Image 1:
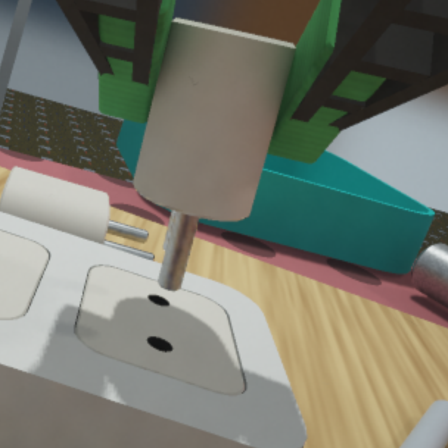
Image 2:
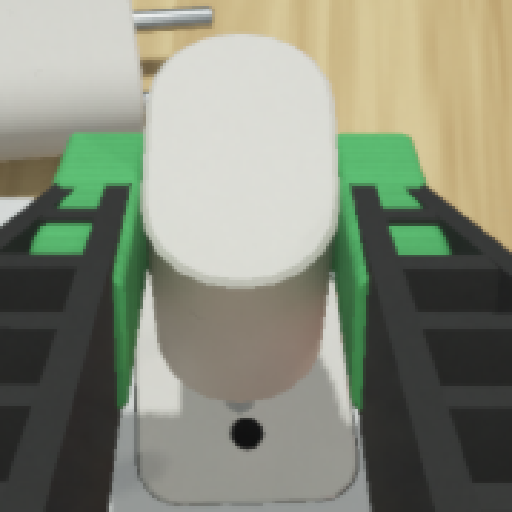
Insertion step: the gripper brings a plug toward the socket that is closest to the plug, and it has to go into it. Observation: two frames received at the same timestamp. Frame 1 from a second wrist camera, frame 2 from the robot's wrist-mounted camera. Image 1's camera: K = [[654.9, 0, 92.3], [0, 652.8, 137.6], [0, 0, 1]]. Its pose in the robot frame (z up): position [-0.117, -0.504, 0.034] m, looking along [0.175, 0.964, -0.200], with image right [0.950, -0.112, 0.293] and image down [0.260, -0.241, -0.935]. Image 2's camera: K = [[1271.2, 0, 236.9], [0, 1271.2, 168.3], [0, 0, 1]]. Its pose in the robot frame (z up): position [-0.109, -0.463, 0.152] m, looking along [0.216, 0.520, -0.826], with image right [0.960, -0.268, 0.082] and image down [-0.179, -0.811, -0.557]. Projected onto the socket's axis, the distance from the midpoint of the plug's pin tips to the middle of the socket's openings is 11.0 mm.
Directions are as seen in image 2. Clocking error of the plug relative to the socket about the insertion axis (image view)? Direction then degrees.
CW 3.8 deg
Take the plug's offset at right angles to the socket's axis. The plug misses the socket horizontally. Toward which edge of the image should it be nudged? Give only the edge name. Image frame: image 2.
right
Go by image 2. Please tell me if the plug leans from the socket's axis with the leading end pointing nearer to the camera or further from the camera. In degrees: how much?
Further, 1.1°
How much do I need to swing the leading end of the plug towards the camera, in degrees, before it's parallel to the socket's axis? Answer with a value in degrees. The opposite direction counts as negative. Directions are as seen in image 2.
1.1
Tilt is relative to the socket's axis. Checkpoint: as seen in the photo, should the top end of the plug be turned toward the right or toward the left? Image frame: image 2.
right
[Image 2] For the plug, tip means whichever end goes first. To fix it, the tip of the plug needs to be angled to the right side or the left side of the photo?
It needs to be angled to the left side.
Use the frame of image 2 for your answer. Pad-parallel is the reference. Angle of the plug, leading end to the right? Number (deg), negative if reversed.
0.0
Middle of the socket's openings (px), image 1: [159, 320]
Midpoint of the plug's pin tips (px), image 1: [170, 268]
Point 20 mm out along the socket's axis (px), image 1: [191, 229]
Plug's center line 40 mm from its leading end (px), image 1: [222, 68]
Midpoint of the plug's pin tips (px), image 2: [239, 337]
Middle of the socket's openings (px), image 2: [242, 373]
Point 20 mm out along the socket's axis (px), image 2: [255, 311]
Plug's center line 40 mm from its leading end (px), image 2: [240, 183]
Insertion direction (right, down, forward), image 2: [-0.08, 0.56, 0.83]
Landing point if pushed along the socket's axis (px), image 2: [233, 370]
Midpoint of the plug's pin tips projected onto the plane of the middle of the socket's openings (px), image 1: [153, 317]
